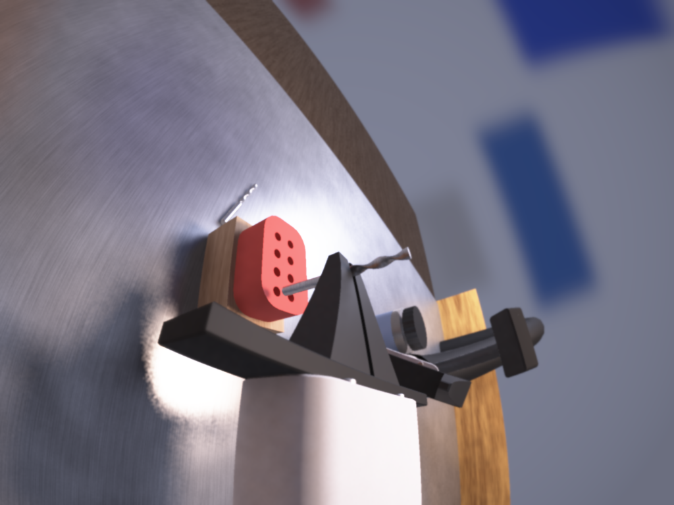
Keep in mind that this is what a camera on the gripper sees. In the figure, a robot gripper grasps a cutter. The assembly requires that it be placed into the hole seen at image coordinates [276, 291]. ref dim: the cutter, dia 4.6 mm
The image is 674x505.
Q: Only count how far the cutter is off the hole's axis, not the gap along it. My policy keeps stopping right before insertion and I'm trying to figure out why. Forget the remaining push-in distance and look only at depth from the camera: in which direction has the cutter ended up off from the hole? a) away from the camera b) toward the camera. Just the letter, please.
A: b

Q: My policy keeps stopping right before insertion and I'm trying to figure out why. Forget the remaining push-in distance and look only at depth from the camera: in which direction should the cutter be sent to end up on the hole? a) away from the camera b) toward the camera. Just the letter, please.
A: a

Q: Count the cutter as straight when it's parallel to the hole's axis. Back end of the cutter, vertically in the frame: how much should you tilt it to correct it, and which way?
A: 1.5°, up

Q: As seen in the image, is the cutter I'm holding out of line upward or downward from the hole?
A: downward

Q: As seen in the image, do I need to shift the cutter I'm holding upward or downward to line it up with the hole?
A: upward
